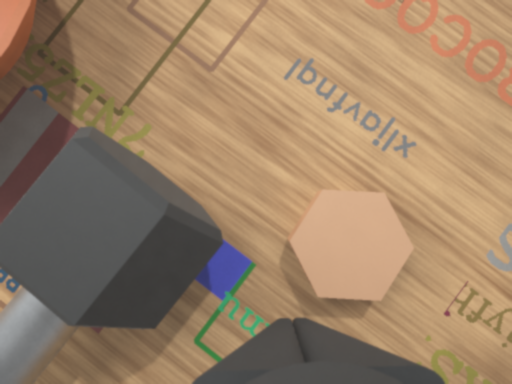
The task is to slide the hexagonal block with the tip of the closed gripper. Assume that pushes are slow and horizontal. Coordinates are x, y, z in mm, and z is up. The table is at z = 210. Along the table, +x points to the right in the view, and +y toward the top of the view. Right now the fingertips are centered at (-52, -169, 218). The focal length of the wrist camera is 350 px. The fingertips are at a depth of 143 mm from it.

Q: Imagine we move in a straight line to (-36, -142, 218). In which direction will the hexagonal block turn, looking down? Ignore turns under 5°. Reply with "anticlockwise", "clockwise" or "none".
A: none

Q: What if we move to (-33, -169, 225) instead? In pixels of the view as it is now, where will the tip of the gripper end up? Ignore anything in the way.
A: (344, 343)
